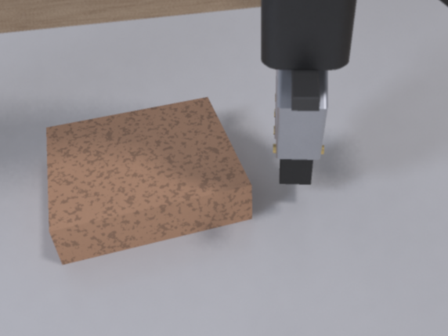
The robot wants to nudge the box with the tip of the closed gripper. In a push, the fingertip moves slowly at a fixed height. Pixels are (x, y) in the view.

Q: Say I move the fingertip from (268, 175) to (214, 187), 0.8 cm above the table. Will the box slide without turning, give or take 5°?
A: No
